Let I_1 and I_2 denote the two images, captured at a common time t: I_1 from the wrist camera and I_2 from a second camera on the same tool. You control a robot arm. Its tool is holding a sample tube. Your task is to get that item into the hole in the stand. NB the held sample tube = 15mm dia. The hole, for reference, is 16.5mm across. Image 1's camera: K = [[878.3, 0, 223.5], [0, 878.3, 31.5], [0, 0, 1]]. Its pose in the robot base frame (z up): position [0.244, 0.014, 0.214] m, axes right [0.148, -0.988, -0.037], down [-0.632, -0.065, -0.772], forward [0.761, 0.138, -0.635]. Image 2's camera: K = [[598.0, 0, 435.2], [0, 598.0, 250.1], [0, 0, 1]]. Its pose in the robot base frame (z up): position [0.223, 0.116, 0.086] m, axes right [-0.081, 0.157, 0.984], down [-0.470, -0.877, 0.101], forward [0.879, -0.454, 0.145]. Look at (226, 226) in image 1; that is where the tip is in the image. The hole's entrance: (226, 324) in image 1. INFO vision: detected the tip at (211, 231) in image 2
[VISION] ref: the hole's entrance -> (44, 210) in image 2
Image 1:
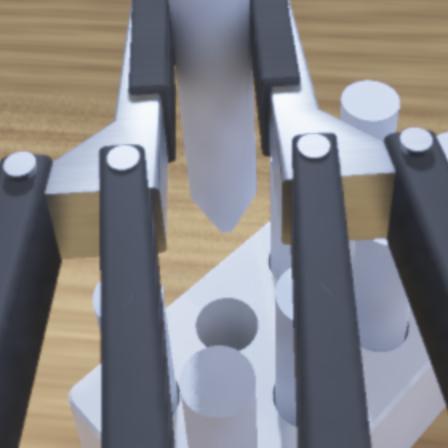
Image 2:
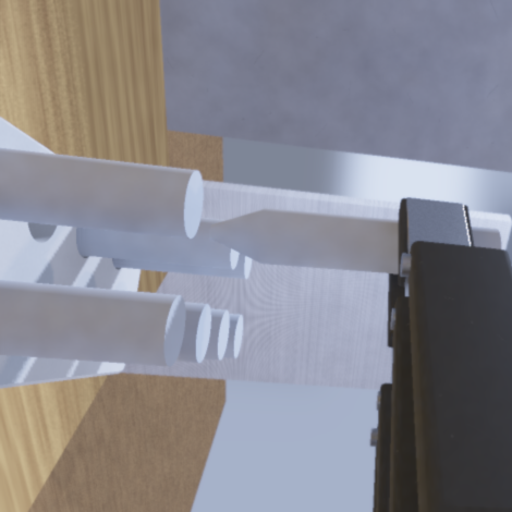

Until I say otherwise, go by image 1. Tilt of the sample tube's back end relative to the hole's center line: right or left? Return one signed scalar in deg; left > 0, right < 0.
1
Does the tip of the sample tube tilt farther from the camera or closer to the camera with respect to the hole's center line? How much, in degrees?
1° closer
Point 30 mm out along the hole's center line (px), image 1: (222, 254)
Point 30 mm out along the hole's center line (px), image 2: (168, 223)
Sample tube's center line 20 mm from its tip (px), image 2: (288, 237)
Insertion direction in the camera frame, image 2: [-0.98, -0.10, -0.15]
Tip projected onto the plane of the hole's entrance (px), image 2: (45, 214)
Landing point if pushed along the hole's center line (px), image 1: (231, 325)
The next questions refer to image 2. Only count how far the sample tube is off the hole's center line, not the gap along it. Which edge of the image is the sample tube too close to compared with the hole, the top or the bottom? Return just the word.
bottom
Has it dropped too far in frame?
Yes
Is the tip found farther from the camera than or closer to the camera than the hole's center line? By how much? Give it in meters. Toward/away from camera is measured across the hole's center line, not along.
0.0006 m farther
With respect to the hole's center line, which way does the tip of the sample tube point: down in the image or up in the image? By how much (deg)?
1° down
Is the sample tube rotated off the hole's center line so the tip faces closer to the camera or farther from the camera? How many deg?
0°
